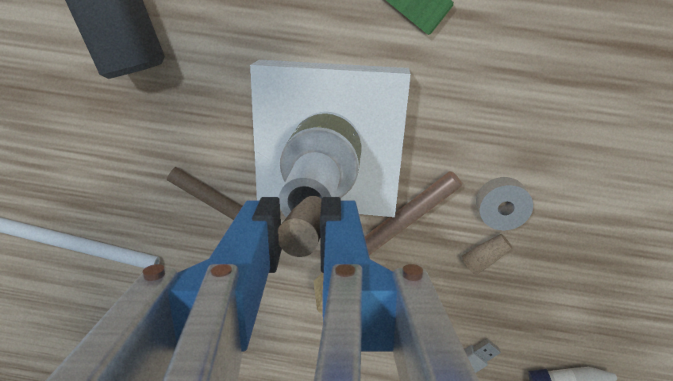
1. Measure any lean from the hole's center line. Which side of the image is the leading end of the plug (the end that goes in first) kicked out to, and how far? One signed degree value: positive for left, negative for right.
-5°

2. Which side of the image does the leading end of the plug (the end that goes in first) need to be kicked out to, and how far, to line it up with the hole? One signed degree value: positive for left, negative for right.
5°

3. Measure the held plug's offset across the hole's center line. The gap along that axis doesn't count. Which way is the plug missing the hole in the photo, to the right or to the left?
It's missing it to the right.

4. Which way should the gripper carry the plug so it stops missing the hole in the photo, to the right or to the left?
It should carry it to the left.

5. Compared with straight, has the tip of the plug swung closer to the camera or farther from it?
farther

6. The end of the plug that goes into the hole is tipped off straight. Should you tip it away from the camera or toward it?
toward

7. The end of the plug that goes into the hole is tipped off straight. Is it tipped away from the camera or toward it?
away
